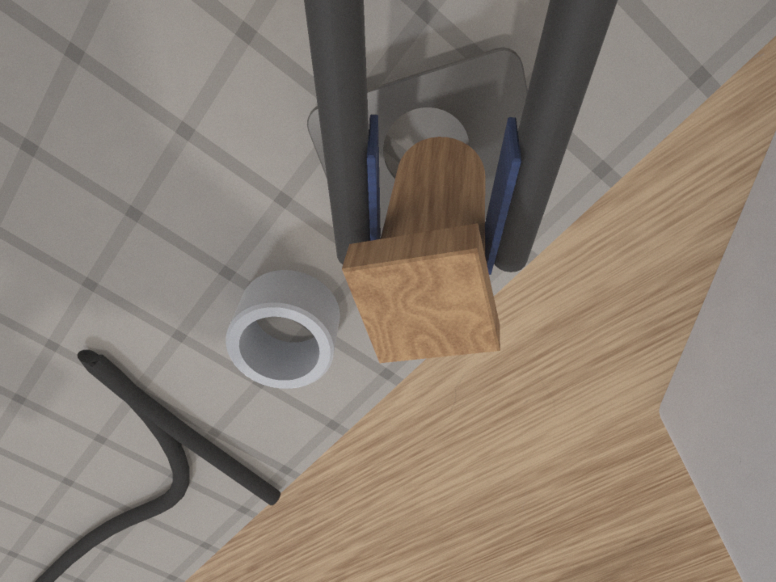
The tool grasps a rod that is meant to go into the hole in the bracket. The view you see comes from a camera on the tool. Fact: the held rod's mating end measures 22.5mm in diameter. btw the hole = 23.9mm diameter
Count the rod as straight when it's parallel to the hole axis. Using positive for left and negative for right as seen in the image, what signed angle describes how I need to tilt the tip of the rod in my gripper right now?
7°
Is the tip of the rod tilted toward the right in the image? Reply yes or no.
yes
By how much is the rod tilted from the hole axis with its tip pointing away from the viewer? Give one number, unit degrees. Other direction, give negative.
-6
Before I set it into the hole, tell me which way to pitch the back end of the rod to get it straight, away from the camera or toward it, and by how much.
Toward the camera by 6°
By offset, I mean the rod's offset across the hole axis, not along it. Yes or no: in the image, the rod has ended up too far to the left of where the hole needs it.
No
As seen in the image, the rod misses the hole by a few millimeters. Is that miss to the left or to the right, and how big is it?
To the right, 3 mm
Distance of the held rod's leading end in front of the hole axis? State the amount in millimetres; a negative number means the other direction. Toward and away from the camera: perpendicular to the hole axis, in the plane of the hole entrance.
-2
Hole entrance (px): (426, 151)
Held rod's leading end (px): (440, 177)
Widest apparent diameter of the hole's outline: 87 px
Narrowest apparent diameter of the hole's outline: 83 px
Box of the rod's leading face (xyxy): [397, 136, 485, 215]
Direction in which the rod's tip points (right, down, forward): [0.13, -0.63, 0.77]
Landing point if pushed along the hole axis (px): (438, 157)
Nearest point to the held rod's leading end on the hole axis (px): (427, 171)
